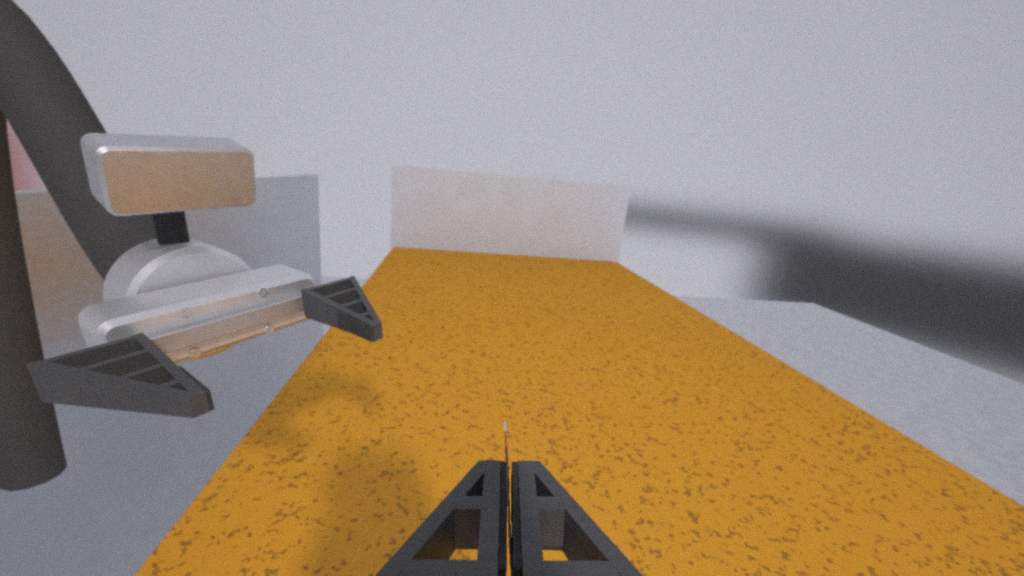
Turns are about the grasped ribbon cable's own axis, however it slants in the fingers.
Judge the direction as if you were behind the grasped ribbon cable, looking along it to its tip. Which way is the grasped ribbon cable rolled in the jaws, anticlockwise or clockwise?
Anticlockwise

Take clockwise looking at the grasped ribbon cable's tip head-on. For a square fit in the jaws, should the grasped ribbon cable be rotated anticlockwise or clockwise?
Anticlockwise

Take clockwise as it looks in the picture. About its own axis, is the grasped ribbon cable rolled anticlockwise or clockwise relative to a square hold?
Anticlockwise

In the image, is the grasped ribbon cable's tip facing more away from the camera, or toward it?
Away
